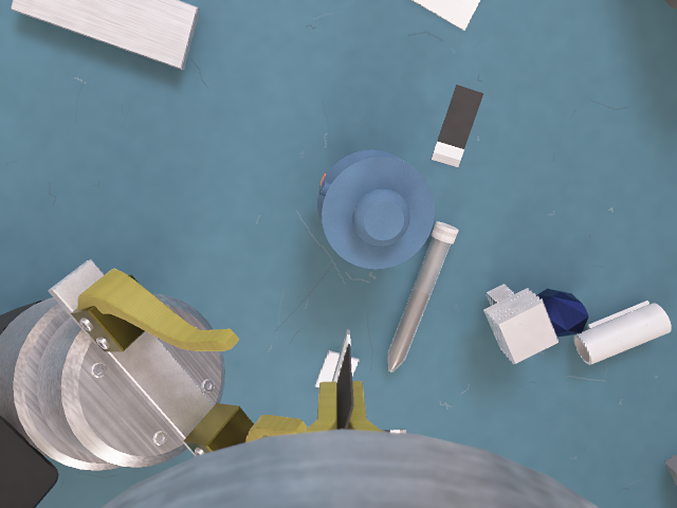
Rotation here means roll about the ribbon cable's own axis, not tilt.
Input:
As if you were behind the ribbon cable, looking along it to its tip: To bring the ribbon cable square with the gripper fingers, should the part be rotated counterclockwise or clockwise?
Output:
Counterclockwise

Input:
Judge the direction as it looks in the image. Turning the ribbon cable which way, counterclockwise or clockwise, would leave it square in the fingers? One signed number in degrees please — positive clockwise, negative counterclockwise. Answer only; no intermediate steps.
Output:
-16

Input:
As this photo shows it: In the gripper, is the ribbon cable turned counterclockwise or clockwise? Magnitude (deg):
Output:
Clockwise, 16°

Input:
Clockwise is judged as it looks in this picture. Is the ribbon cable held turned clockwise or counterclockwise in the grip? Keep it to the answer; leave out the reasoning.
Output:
Clockwise
